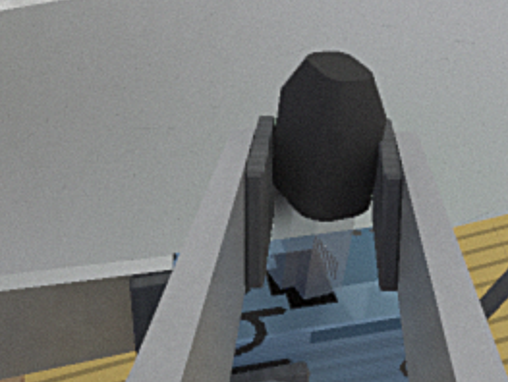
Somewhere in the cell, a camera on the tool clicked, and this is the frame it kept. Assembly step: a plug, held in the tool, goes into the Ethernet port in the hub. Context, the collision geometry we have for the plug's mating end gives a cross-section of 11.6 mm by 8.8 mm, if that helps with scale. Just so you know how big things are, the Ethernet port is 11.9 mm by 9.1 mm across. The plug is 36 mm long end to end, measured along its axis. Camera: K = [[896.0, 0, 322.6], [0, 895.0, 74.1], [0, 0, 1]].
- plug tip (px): x=304, y=273
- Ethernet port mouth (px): x=304, y=277
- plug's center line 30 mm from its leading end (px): x=333, y=103
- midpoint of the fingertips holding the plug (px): x=323, y=166
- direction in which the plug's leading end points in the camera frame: [-0.14, 0.90, 0.40]
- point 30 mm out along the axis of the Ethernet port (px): x=314, y=118
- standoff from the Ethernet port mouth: 1 mm
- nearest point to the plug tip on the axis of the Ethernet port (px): x=304, y=273
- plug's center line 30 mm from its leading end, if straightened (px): x=314, y=113
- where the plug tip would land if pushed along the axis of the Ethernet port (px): x=304, y=277

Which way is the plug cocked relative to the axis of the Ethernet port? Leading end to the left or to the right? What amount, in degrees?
left, 5°

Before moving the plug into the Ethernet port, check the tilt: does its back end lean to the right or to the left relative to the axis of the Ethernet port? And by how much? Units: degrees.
right, 5°

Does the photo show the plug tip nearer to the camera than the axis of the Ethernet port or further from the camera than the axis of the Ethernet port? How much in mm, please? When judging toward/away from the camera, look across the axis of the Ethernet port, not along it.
0 mm

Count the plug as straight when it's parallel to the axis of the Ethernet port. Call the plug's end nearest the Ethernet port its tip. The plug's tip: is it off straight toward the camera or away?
Toward, by 7°.

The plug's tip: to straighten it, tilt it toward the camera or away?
Away, by 7°.

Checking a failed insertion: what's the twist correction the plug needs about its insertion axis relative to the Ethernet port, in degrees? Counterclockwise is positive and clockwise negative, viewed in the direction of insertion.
-14°

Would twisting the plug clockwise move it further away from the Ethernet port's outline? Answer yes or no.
No
